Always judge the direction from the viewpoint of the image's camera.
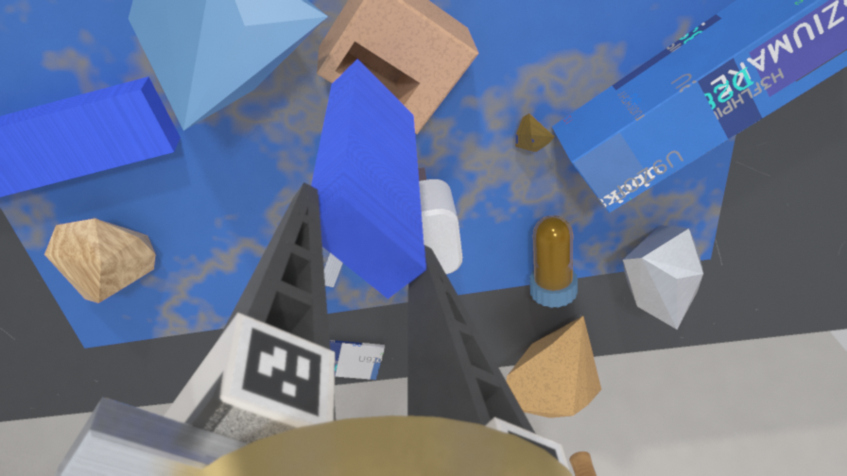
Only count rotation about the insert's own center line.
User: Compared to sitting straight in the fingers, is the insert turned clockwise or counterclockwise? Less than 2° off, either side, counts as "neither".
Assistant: clockwise
